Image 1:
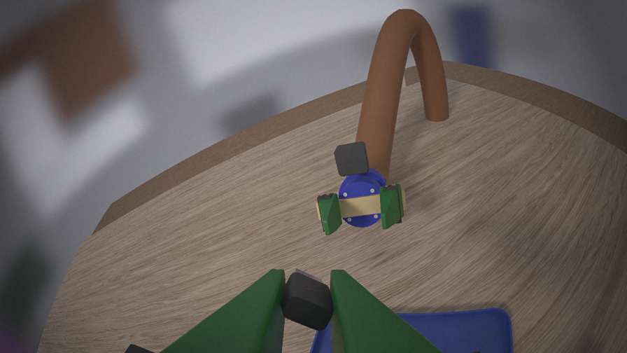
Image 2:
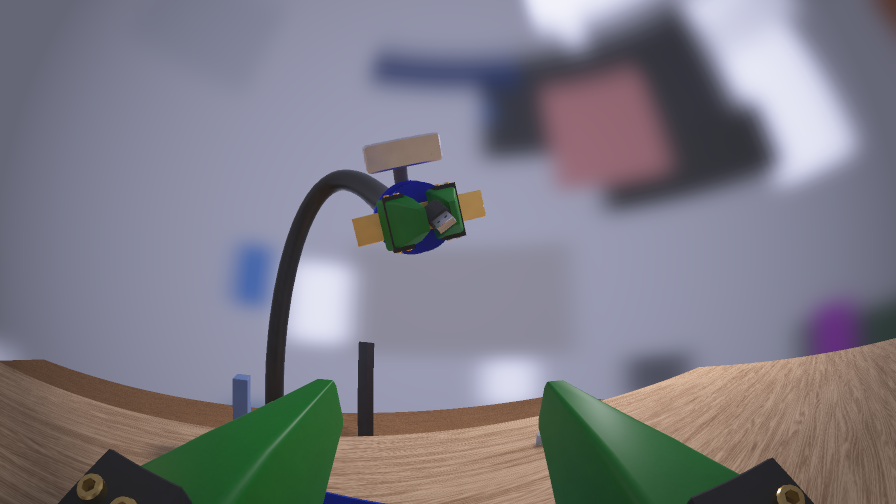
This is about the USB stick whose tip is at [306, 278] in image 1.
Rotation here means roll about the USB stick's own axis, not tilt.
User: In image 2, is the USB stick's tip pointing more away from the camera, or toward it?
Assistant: toward
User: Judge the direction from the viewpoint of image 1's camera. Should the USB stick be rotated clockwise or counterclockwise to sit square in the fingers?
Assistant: counterclockwise
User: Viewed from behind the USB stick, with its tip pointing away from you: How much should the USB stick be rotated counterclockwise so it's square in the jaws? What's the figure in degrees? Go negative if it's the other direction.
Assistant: 26
